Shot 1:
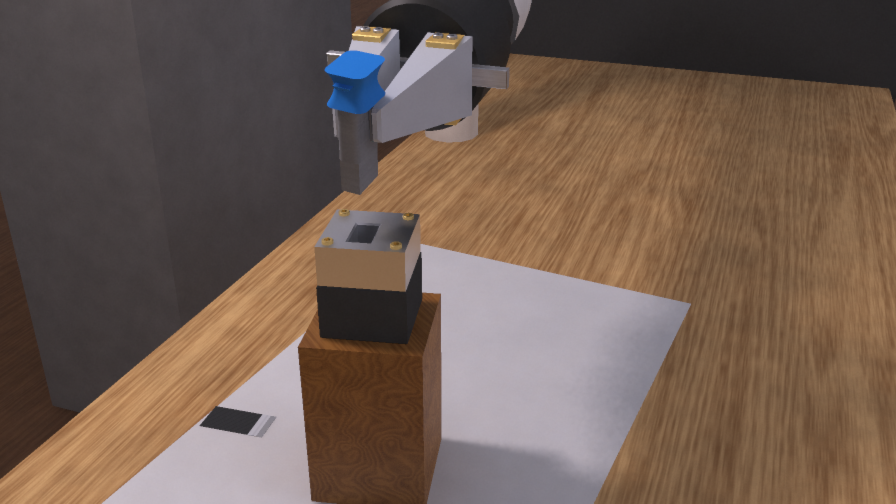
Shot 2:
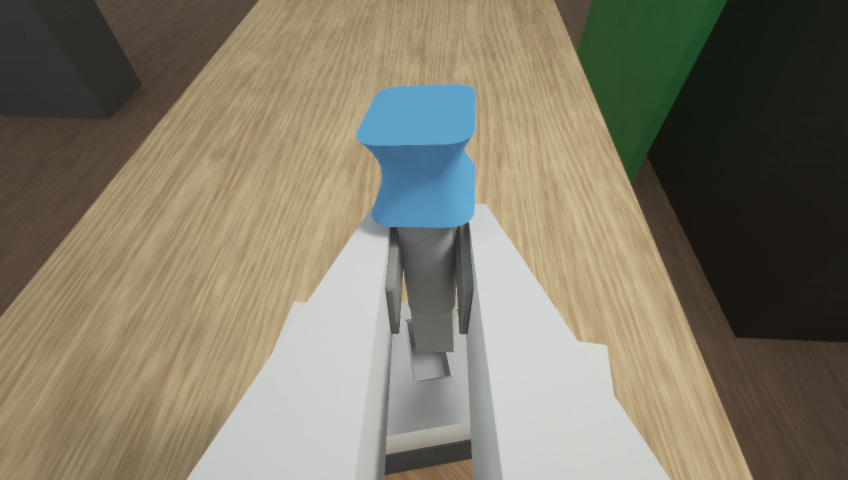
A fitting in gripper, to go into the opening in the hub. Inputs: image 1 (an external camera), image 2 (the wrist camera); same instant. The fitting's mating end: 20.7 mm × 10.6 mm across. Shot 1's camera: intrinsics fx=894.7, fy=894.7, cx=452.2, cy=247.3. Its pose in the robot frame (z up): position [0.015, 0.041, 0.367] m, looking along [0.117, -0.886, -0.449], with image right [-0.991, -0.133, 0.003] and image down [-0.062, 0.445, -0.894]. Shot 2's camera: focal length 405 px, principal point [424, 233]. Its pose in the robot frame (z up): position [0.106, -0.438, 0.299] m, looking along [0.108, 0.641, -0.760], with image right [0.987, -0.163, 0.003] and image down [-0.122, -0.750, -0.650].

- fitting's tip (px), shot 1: [360, 183]
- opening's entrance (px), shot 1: [363, 232]
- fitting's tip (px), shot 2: [437, 323]
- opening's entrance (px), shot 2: [428, 346]
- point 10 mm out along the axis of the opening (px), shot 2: [428, 333]
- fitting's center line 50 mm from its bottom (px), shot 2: [426, 184]
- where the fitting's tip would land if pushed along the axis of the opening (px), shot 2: [435, 359]
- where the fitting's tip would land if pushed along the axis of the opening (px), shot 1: [362, 228]
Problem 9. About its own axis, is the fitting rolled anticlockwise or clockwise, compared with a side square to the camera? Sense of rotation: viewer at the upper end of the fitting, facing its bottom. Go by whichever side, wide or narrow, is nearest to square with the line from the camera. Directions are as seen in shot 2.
clockwise
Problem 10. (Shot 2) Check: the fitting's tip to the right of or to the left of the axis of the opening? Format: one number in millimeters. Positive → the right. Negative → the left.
3.0
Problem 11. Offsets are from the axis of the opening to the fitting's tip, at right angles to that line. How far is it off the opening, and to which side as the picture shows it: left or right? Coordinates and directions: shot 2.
3.0 mm to the right
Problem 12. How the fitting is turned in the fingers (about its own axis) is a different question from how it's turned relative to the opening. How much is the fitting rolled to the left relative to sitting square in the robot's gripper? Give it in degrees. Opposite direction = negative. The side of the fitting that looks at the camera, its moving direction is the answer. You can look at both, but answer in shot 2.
5.2
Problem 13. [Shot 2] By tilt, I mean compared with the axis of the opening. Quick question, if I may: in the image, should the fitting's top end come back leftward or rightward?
It should come back 4.8° rightward.
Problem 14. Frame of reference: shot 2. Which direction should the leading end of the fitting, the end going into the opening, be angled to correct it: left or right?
left
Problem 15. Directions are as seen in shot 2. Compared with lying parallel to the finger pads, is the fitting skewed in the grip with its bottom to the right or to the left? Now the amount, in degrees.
right, 3.9 degrees
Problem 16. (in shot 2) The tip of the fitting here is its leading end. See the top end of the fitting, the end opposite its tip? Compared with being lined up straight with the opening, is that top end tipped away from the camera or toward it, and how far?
Away from the camera, 9.3 degrees.
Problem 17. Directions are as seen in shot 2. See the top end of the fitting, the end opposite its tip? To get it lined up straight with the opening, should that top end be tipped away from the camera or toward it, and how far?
Toward the camera, 9.3 degrees.
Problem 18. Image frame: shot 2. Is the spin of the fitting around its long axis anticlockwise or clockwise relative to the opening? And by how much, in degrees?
clockwise, 14.9 degrees
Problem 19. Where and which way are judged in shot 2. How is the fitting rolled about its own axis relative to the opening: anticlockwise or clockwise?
clockwise
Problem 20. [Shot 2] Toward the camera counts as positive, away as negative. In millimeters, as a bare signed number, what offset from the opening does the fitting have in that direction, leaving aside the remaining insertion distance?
4.5
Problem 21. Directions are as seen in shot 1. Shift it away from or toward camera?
Toward
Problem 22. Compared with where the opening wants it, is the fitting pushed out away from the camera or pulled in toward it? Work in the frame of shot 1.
Pushed out
